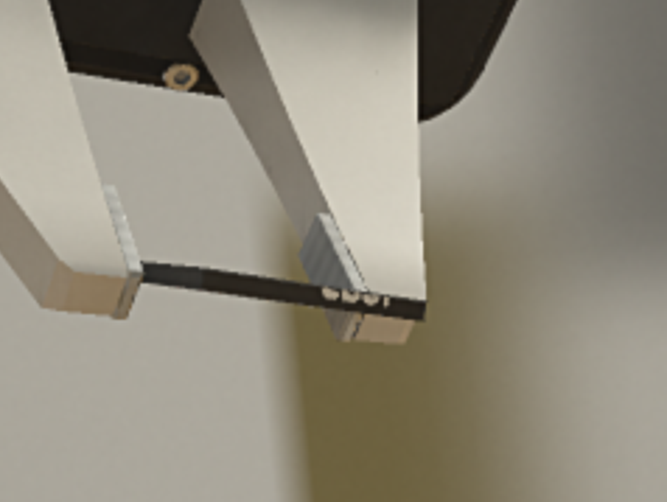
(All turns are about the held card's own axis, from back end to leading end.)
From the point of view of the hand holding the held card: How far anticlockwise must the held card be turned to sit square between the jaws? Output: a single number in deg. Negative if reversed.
-2
